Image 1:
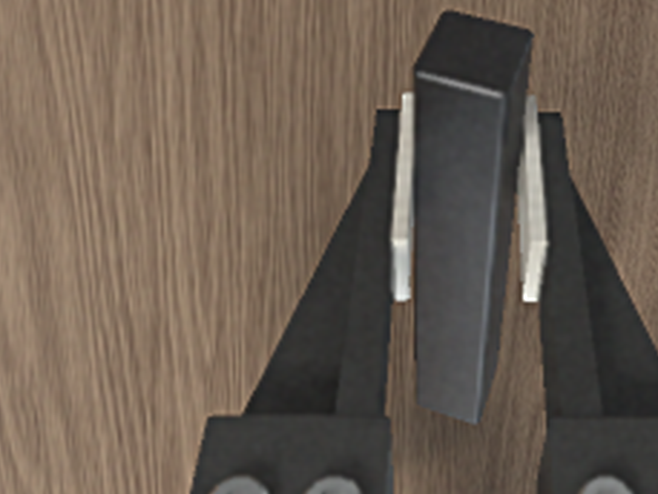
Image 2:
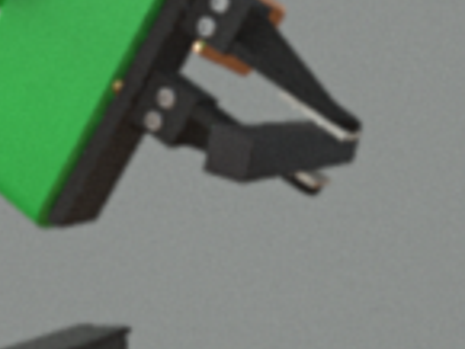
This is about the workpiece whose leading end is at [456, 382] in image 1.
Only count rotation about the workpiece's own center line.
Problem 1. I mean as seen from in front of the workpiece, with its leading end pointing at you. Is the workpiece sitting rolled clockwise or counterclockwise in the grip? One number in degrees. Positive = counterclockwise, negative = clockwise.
18

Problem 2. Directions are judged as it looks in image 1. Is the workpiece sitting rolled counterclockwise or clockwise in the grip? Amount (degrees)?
Clockwise, 18°

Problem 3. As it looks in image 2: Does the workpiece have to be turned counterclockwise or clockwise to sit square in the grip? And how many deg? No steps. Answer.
Clockwise, 18°

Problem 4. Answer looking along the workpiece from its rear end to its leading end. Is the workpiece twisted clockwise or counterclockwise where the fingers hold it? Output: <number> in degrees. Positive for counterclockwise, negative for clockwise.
-18
